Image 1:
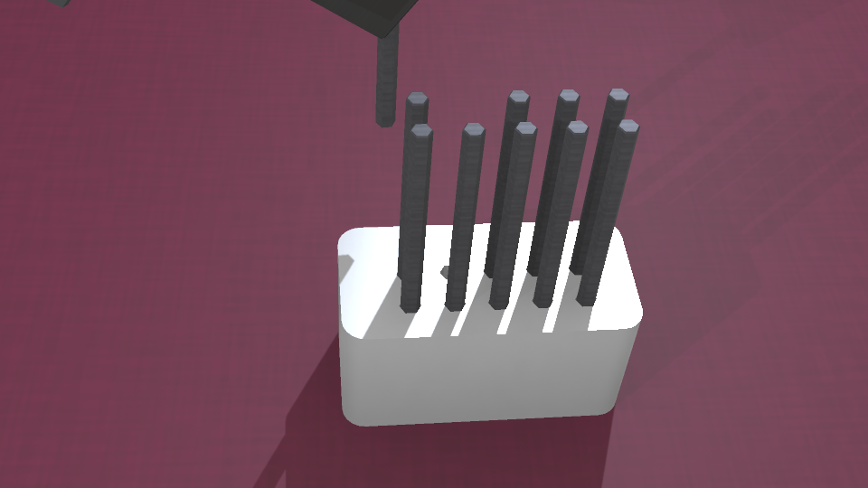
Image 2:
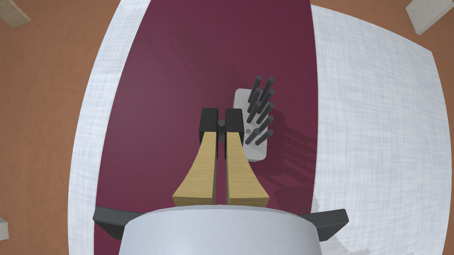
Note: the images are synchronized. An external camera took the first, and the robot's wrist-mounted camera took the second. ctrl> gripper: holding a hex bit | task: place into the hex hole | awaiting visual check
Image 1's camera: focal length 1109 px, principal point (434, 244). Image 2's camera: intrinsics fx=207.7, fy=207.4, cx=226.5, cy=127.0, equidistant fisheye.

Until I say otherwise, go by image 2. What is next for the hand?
Twist the hex bit 4 degrees clockwise, as seen from its upper end. Shift the hex bit 22.2 mm right and 10.7 mm up in the image. Then guide it straight in.
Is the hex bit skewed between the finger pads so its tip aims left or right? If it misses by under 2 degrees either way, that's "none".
none
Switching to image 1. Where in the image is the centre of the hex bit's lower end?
(385, 122)
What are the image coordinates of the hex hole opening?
(450, 272)
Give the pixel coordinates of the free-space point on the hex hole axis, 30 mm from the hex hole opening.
(461, 167)
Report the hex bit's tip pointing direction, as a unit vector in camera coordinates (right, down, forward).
[-0.06, 0.67, 0.74]
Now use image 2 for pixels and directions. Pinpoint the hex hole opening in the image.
(248, 131)
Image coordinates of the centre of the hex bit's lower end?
(221, 140)
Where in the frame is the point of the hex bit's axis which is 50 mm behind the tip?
(221, 123)
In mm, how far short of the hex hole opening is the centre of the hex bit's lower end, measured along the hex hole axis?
22.7 mm
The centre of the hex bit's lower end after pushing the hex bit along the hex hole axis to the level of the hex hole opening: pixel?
(221, 144)
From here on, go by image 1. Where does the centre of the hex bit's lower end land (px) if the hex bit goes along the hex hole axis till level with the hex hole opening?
(382, 200)
